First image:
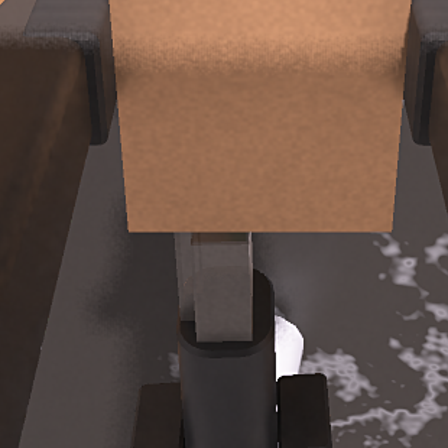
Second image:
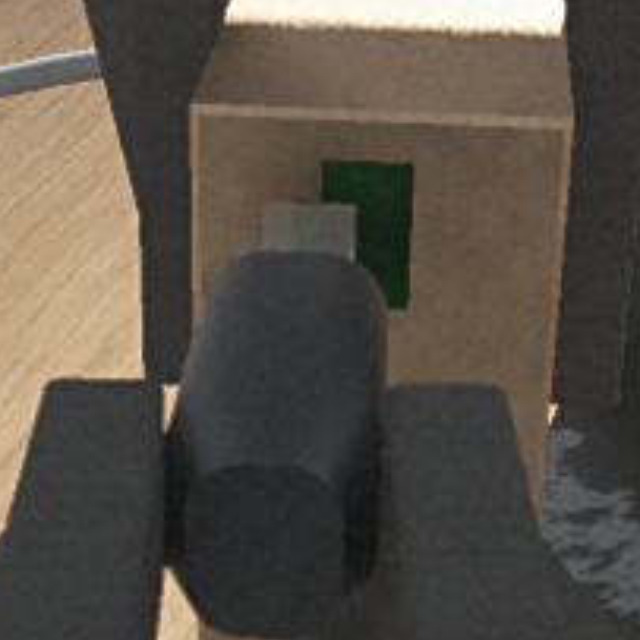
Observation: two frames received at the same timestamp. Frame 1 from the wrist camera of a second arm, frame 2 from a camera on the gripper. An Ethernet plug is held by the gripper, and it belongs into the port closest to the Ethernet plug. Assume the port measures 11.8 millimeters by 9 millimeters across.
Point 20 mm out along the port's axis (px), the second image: [349, 351]
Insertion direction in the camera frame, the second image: [0.09, -0.49, 0.87]
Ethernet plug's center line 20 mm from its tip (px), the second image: [290, 385]
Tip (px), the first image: [221, 209]

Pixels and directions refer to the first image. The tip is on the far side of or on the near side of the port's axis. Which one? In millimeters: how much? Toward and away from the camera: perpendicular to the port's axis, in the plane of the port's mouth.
Far side, 1.1 mm

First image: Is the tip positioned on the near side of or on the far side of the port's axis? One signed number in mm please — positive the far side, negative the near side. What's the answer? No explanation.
+1.1
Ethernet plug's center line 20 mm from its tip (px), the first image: [227, 336]
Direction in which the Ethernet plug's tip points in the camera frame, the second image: [0.06, -0.43, 0.90]

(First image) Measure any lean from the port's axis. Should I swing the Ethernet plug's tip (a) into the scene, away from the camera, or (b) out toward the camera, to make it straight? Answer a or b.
b

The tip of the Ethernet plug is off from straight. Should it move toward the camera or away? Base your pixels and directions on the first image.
toward
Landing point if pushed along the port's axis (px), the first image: [220, 169]
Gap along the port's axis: 6.1 mm
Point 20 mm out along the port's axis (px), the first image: [253, 299]
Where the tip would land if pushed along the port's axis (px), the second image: [314, 246]
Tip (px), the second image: [307, 279]
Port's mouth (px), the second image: [366, 236]

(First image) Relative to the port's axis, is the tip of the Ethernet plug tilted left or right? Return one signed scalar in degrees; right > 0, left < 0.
-1

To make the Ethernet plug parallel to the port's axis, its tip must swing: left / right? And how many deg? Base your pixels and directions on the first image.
Right, 1 deg
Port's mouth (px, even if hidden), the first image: [253, 174]
